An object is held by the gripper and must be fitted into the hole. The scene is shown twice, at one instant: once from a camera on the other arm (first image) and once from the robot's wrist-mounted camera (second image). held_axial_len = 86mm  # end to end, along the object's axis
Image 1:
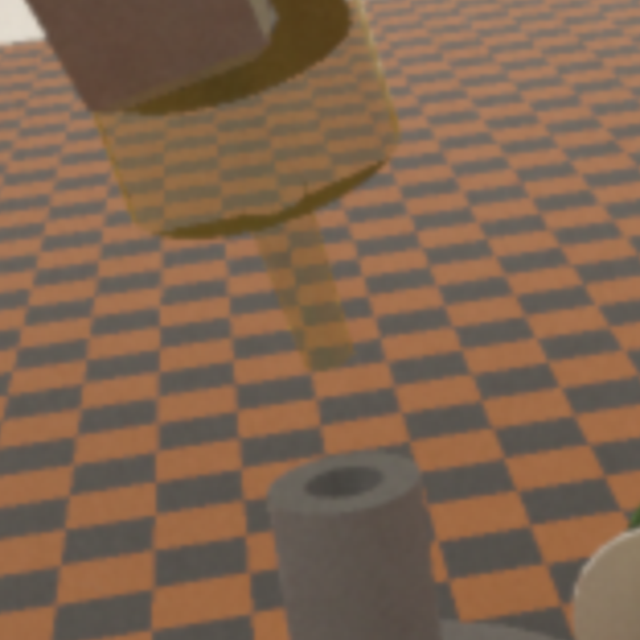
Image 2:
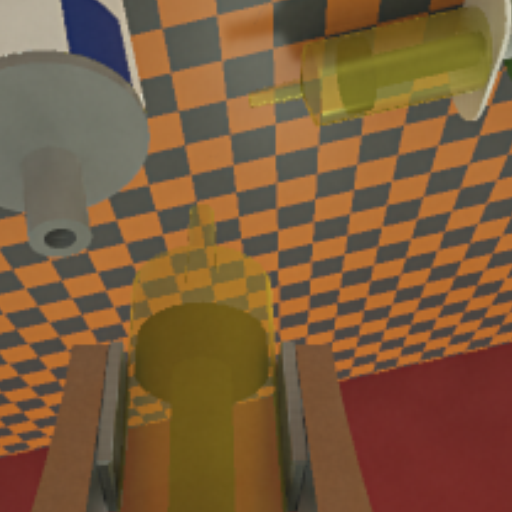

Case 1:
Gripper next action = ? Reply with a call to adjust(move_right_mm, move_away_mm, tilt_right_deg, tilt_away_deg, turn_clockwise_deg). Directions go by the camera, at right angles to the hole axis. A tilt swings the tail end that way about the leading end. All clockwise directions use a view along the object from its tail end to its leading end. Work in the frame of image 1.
adjust(-0.2, -27.2, 9, 10, 0)
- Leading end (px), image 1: (329, 357)
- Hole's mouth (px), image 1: (344, 482)
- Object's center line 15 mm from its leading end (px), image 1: (279, 211)
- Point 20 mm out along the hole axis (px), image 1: (309, 233)
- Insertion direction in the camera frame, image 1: [0.10, 0.96, 0.27]
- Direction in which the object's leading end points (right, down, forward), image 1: [0.23, 0.86, 0.45]
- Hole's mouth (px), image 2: (60, 238)
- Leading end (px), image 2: (201, 212)
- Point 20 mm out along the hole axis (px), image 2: (72, 330)
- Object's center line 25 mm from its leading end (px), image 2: (201, 318)
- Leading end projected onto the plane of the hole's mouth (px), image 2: (200, 208)
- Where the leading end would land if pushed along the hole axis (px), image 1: (330, 368)
